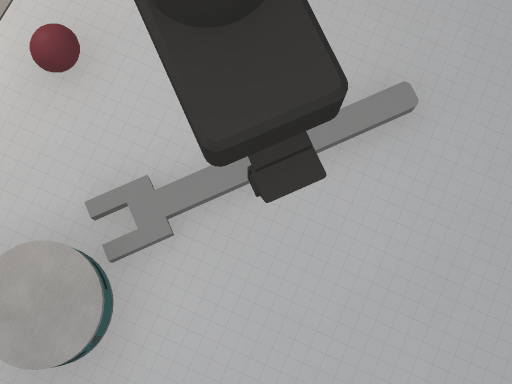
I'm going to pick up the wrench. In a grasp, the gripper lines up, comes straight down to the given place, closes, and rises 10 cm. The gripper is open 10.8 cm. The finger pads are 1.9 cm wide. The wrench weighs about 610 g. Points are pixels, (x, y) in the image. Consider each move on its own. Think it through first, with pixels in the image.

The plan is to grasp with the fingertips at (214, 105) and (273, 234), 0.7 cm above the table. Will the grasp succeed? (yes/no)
Way in: clear.
The fingers overlap it by 0.6 cm from their tips.
Width at the pads: 2.0 cm
Once gripped, the pads press on it head-on.
Weight: about 610 g
Center of mass: (244, 168), 0.1 cm horizontally from the middle of where it's gripped
The pads can hold that.
Answer: yes

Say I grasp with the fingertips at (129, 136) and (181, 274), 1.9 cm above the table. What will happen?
Way in: clear.
Between the pads: nothing. They close 0.7 cm short of it.
Answer: The fingers miss it, and close on air.
